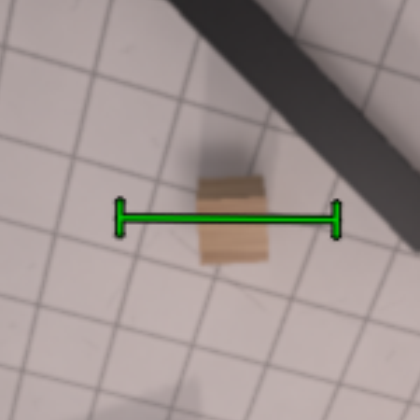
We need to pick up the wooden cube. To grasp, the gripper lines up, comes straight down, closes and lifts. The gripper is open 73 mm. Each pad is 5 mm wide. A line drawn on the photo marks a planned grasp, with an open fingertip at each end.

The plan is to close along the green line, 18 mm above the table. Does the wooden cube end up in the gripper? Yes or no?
Yes
